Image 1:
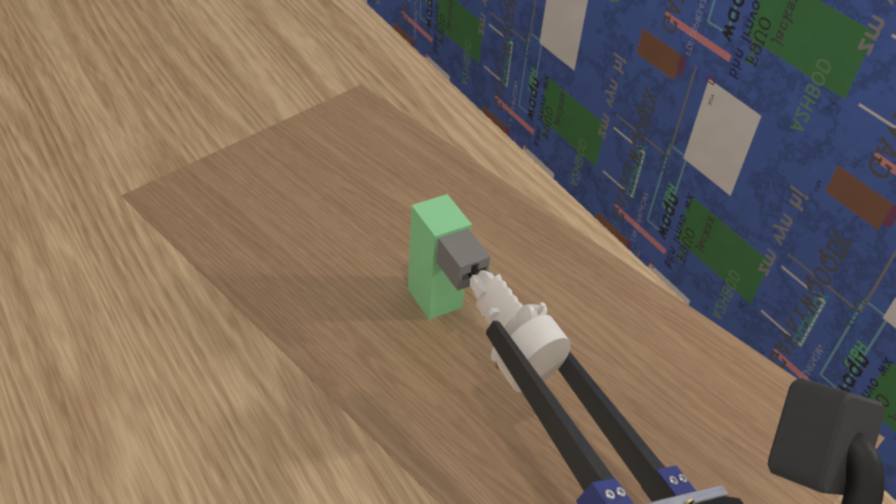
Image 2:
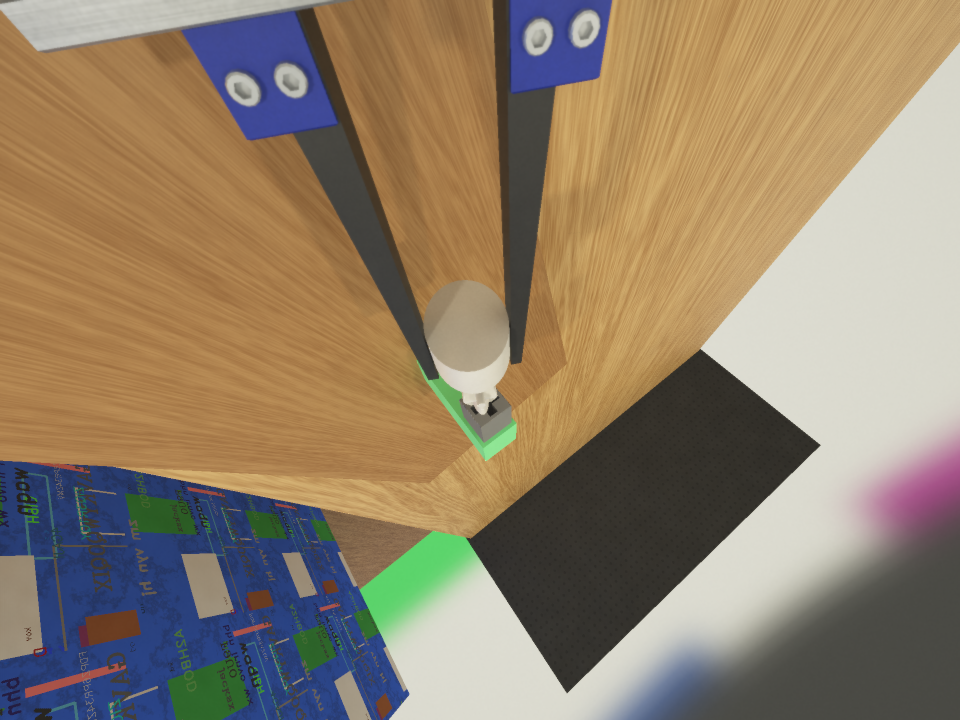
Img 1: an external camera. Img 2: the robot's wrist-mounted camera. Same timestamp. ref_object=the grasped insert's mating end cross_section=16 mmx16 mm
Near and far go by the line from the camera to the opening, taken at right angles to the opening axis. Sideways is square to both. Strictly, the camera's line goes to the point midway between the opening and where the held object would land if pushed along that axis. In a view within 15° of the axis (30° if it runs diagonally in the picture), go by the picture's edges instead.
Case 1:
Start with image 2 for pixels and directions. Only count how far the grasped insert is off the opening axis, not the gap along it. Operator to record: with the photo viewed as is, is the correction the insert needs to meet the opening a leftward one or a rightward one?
Rightward
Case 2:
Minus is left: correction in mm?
2.1 mm
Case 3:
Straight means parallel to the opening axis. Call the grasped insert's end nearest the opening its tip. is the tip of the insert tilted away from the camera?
no
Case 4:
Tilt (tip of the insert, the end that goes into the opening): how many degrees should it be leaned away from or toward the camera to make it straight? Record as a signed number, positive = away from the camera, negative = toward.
2°
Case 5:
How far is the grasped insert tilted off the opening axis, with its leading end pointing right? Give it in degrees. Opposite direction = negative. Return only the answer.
1
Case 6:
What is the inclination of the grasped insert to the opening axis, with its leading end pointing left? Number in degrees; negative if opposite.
-1
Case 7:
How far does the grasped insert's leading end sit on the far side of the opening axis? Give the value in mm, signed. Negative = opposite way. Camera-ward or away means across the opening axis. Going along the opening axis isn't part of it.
0.7
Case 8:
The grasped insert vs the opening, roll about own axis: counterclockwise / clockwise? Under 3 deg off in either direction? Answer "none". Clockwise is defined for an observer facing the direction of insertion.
Clockwise
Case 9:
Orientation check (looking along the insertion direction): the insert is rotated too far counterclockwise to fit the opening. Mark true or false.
False
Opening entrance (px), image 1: [474, 273]
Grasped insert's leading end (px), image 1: [478, 277]
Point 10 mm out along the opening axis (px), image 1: [482, 285]
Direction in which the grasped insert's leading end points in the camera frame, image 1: [-0.47, -0.66, 0.58]
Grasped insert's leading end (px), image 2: [480, 400]
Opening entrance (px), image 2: [485, 402]
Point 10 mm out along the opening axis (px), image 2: [483, 395]
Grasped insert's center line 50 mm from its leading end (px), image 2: [471, 350]
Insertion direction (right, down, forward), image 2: [0.07, 0.48, 0.87]
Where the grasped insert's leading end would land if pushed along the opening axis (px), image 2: [481, 402]
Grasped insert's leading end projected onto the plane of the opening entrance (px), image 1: [476, 274]
